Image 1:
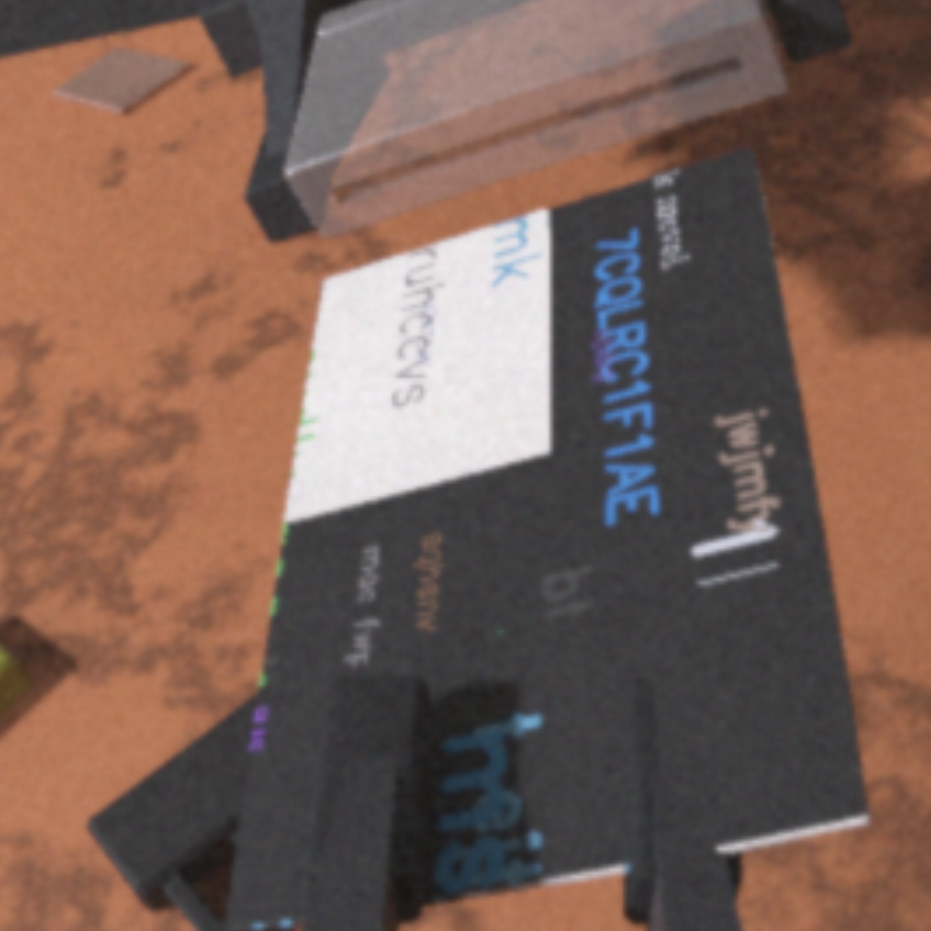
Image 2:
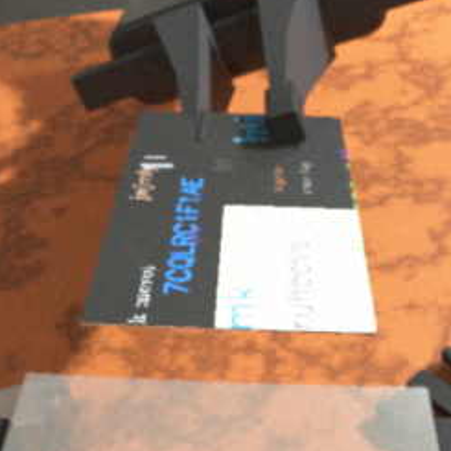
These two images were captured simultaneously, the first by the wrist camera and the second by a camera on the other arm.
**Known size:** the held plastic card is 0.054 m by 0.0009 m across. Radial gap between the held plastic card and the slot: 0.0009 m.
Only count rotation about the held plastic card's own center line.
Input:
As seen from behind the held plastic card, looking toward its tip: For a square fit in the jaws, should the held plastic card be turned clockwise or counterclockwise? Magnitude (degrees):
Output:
Clockwise, 22°
